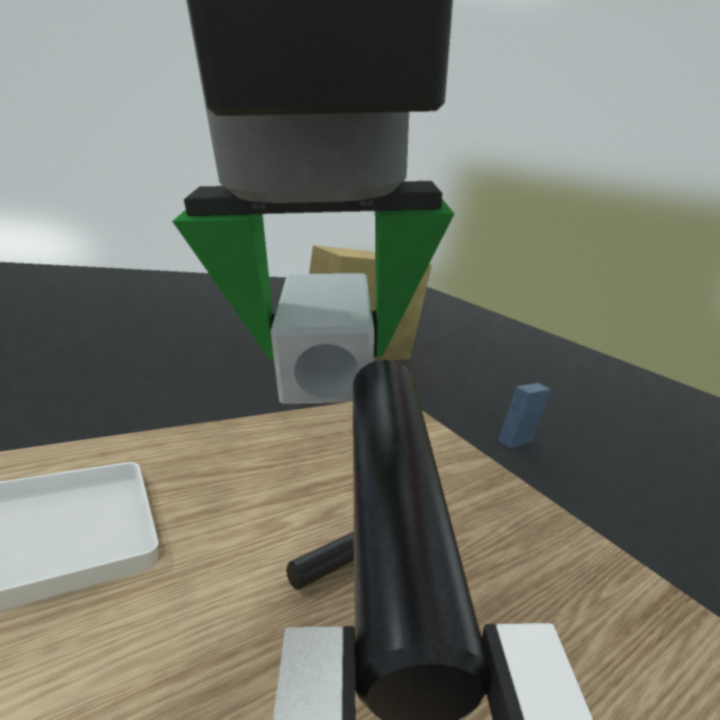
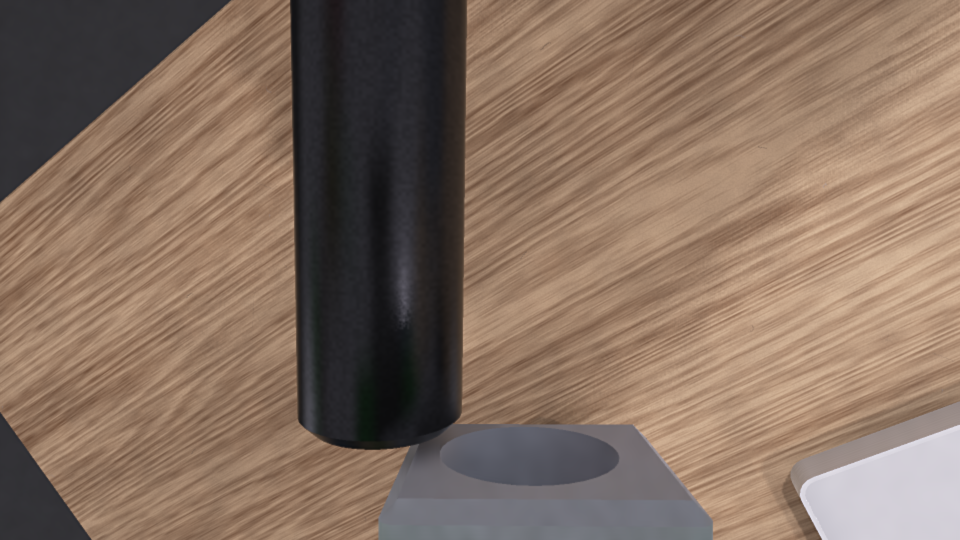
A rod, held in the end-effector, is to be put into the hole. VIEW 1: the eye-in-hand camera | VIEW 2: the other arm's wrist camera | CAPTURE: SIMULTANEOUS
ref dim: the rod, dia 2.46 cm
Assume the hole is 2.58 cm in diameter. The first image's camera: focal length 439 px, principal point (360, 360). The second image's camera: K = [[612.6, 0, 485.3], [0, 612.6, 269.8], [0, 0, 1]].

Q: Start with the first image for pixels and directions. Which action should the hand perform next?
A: Tilt the rod's back end 4.6 deg away from the camera, pivoting on its tip. Move the rod 22.1 mm left and 5.6 mm towards the camera. Then push it straight in.
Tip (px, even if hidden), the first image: (383, 385)
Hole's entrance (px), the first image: (326, 372)
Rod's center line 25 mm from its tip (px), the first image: (388, 421)
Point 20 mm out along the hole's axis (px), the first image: (325, 402)
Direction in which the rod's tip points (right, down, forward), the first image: [-0.02, -0.45, 0.89]
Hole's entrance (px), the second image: (528, 452)
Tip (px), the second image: (381, 423)
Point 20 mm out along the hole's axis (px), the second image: (528, 314)
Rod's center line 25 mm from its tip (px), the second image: (381, 260)
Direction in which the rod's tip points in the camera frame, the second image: [-0.02, 0.99, 0.11]
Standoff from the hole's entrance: 2.8 mm
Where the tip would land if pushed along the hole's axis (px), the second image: (381, 441)
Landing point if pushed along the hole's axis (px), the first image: (382, 381)
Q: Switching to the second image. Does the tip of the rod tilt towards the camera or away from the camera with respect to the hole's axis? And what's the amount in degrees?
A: 4.6 deg away
